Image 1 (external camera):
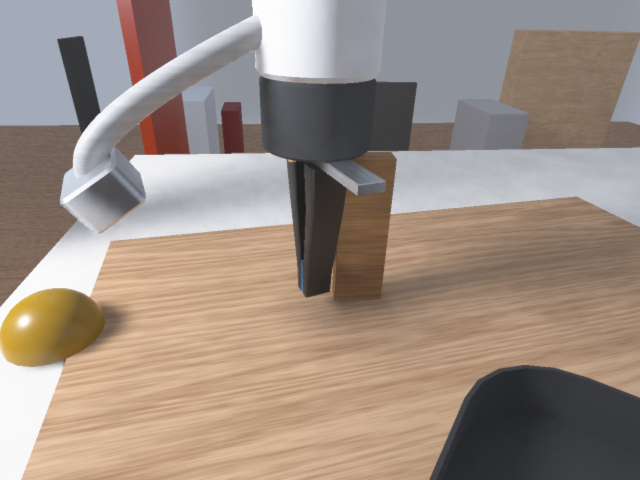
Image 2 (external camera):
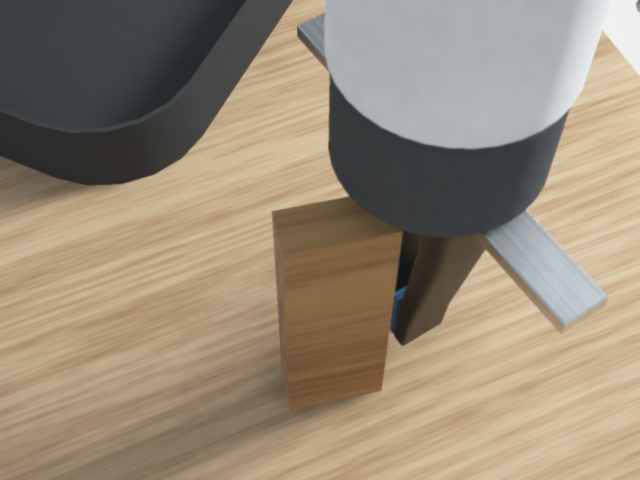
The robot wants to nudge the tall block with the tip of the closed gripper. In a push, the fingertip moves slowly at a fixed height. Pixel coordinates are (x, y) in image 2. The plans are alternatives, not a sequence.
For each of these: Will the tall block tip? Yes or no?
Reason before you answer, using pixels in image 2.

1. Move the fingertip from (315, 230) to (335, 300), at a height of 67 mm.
Center of mass: (333, 312)
The push is 67 mm up, and the edge of the base is 8 mm past the center of mass.
Tipping takes table friction over about 0.1, and most tables have more.
Answer: Yes

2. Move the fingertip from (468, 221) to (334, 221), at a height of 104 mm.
Center of mass: (333, 312)
The push is 104 mm up, and the edge of the base is 18 mm past the center of mass.
Tipping takes table friction over about 0.2, and most tables have more.
Answer: Yes
